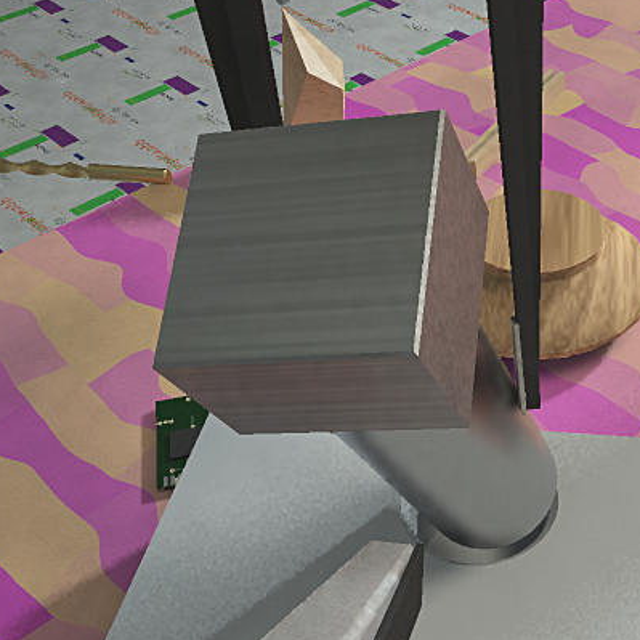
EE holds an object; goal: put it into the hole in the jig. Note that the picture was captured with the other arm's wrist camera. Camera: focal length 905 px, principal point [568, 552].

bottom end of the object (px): [489, 483]
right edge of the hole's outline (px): [549, 494]
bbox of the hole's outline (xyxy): [408, 449, 549, 558]
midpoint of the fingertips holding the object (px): [429, 417]
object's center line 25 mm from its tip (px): [456, 439]
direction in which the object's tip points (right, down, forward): [0.19, 0.28, 0.94]
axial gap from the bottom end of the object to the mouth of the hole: 6.6 mm
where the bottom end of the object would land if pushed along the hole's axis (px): [491, 501]
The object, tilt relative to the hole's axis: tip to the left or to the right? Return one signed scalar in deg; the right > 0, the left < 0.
14
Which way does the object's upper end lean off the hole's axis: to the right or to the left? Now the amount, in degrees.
14° left
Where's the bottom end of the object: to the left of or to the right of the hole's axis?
right
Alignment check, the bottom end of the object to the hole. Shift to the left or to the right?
left
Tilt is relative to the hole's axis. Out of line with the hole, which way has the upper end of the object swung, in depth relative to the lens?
Toward the lens
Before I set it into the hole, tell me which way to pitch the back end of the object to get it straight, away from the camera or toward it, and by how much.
Away from the camera by 19°
